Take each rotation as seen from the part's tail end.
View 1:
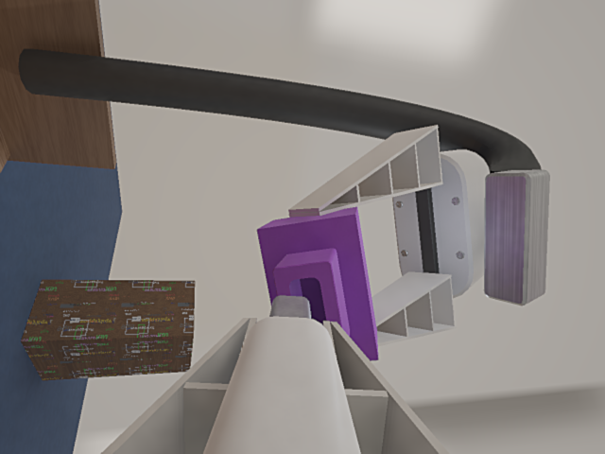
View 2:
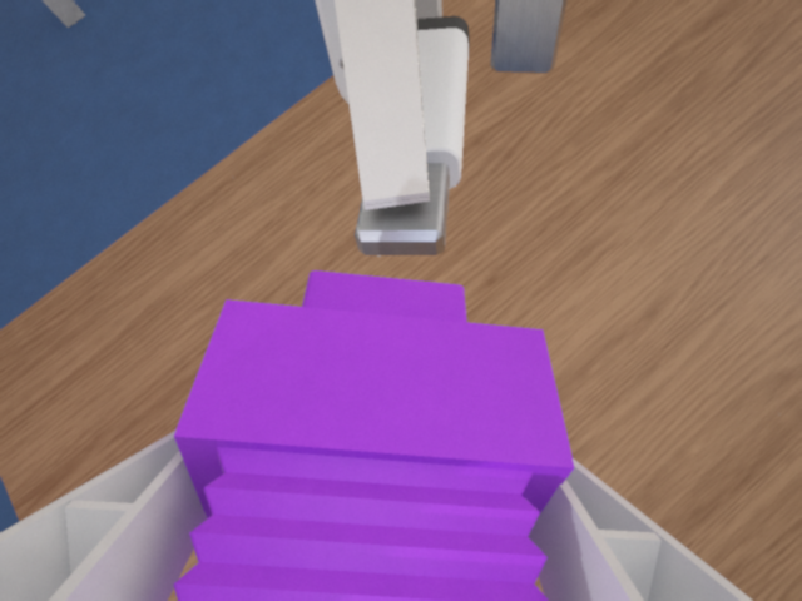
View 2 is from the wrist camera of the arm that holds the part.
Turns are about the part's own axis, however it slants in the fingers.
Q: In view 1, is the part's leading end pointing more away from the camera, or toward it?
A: toward
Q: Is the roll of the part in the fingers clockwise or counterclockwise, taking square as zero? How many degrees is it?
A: clockwise, 2 deg
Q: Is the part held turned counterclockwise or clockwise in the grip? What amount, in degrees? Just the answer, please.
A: clockwise, 2 deg
